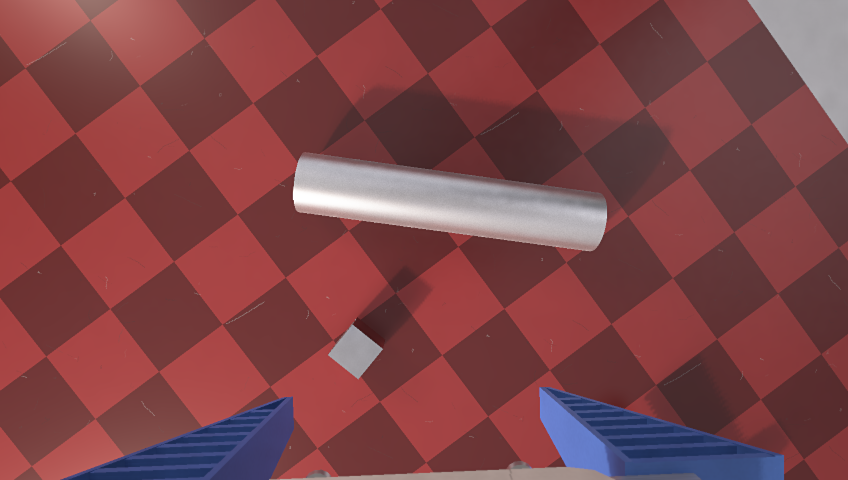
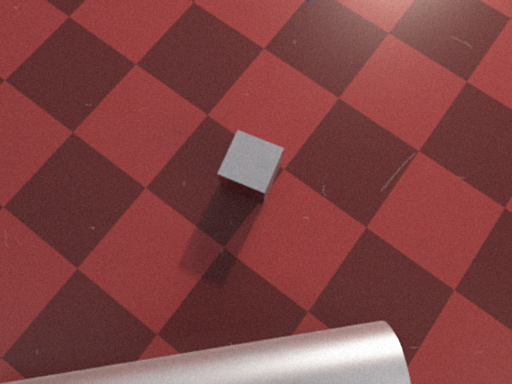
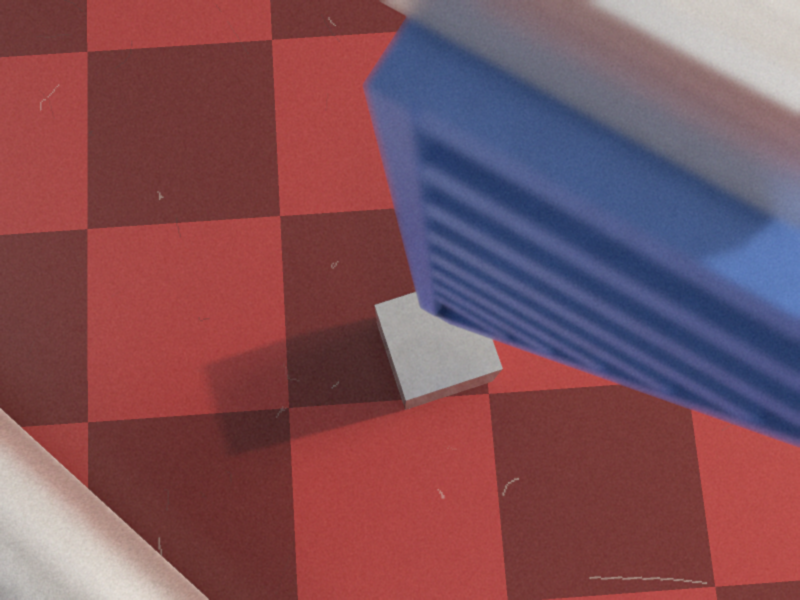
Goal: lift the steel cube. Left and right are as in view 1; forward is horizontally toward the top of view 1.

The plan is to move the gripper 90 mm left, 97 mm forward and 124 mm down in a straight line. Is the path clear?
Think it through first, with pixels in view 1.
Path of the gripper's tip: (417, 407) to (256, 153)
Height above the table: 142 mm to 18 mm
After 159 mm, a finger hits the steel rod at (338, 178).
Answer: No
